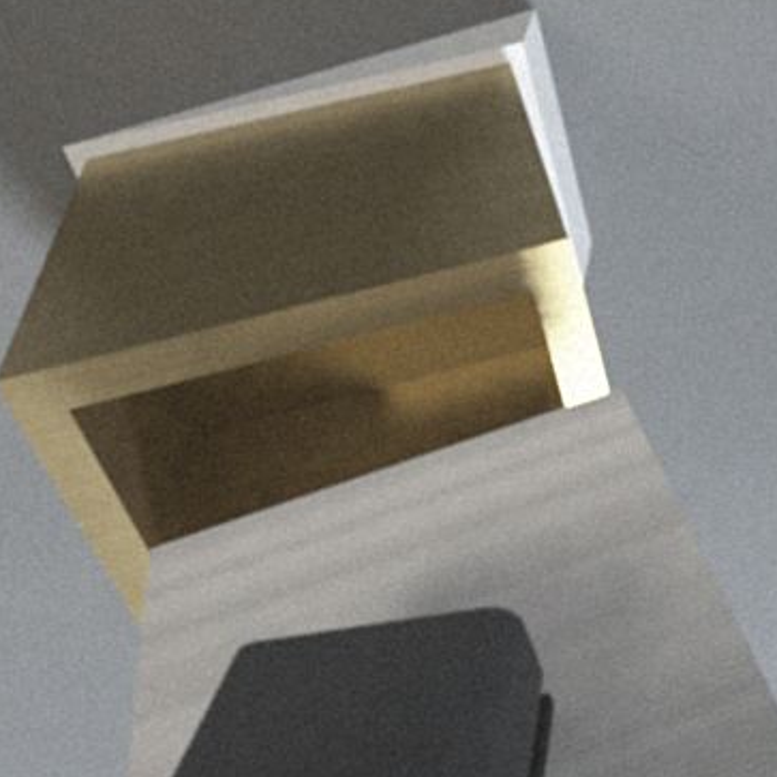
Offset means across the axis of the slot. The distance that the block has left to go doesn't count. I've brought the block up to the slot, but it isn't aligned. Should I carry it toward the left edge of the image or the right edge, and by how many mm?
The left edge, 7.1 mm

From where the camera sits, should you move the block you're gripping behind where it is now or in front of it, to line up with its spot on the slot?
In front

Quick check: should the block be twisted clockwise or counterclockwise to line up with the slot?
clockwise

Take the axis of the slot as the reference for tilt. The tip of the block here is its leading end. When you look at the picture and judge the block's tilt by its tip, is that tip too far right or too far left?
The tip is too far left.

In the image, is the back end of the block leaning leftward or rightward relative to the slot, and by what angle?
Rightward, 4°

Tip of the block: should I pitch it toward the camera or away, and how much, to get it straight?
Toward, 3°
